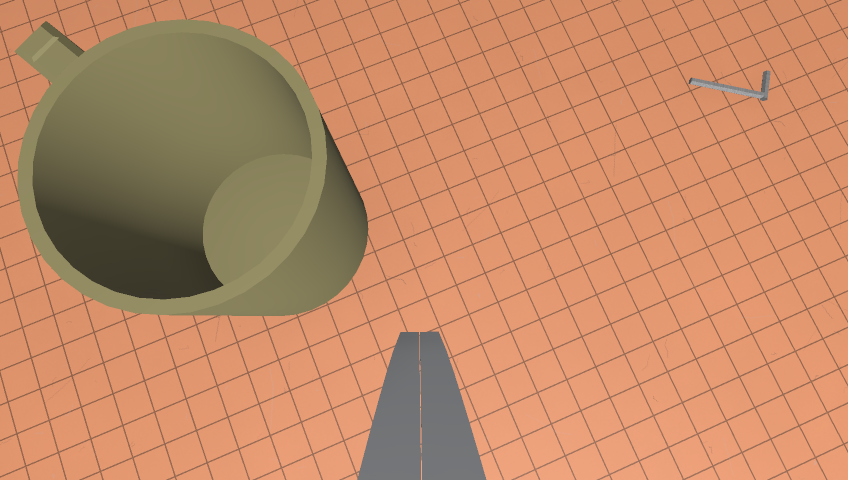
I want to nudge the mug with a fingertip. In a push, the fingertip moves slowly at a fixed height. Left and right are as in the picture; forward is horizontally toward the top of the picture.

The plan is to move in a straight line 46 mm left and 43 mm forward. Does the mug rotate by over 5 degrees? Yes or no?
Yes

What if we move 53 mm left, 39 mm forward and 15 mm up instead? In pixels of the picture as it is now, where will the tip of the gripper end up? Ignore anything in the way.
(242, 210)

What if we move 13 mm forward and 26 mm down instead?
(419, 302)
